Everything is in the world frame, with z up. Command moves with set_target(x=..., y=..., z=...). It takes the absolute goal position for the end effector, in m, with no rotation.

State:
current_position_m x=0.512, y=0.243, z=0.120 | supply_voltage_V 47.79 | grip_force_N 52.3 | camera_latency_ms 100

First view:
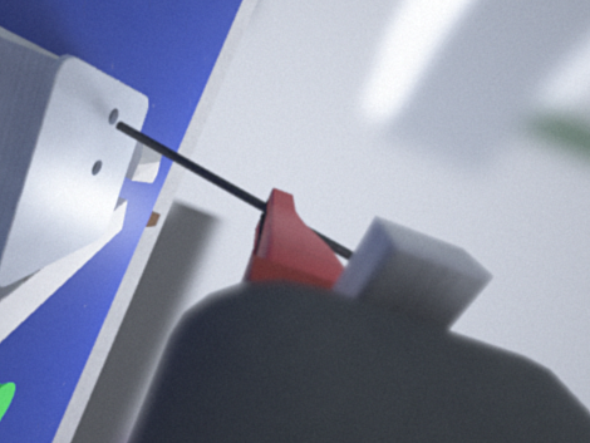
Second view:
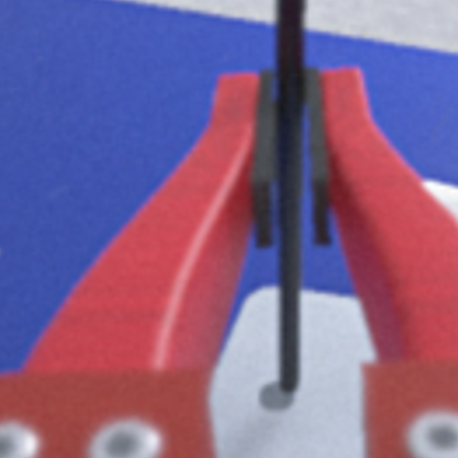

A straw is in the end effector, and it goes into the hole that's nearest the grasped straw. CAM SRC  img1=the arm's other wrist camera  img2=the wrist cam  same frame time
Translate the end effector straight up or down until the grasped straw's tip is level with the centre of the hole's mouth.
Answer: set_target(x=0.512, y=0.243, z=0.117)
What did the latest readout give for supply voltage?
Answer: 47.79 V
